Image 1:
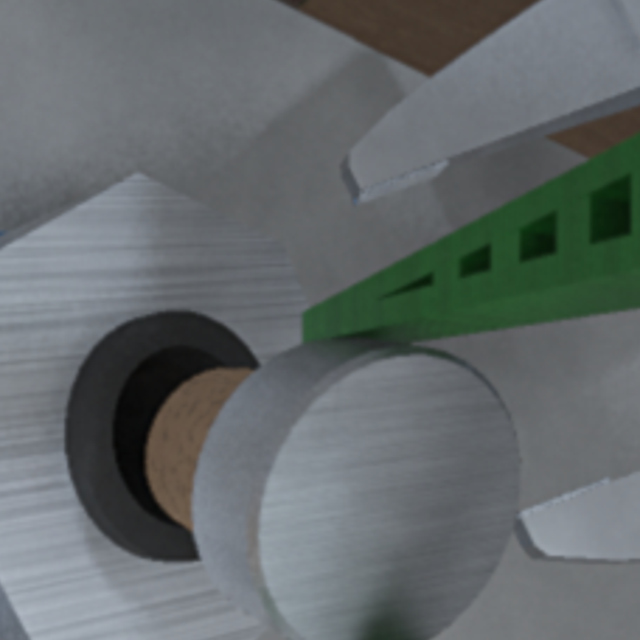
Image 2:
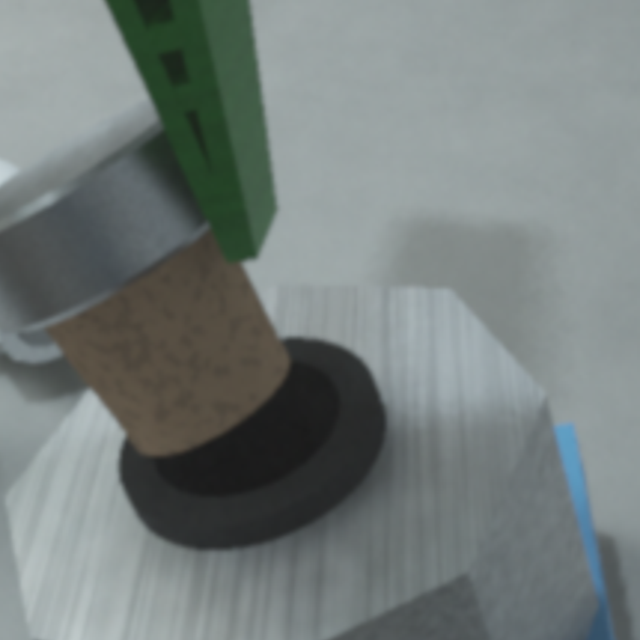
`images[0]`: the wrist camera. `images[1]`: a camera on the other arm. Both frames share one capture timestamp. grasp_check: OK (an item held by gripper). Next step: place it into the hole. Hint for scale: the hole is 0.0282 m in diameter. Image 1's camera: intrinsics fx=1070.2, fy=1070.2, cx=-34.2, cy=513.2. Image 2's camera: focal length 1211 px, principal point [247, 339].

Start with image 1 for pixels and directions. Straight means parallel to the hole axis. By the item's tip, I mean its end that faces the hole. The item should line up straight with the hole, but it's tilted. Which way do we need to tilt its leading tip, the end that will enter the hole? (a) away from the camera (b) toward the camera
b
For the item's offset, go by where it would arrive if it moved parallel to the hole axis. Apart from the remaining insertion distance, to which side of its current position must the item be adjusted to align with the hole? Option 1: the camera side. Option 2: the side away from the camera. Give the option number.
1
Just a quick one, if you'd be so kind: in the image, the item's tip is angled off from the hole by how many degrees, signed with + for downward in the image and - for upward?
-12.7°
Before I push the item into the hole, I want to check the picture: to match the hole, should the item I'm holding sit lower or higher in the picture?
higher
